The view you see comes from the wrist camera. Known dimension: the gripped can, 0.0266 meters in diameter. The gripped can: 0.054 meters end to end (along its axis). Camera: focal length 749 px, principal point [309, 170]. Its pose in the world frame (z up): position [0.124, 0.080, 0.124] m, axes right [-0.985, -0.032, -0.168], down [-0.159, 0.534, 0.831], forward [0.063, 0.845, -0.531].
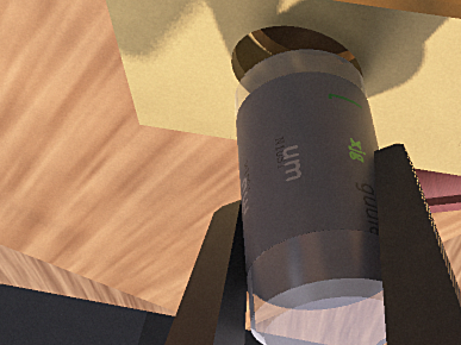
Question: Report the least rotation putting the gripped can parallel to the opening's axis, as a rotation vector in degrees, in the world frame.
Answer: [-6, 16, 0]
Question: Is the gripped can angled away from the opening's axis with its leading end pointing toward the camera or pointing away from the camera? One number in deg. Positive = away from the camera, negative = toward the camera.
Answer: 8
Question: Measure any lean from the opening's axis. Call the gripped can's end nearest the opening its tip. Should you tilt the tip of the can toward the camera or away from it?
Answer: toward
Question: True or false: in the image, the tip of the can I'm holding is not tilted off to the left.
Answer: False
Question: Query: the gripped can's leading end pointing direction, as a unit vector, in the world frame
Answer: [0.27, 0.10, -0.96]
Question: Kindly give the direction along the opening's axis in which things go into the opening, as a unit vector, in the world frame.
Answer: [0.00, 0.00, -1.00]
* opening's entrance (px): [296, 73]
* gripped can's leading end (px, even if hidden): [299, 90]
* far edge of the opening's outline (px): [287, 111]
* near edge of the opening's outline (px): [306, 28]
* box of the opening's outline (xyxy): [231, 25, 362, 113]
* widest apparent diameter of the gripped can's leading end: 110 px
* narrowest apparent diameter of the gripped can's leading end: 76 px
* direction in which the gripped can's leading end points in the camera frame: [-0.11, -0.79, 0.61]
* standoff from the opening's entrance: 0.44 cm
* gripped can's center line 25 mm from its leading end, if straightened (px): [275, 194]
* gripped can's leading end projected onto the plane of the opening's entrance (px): [302, 74]
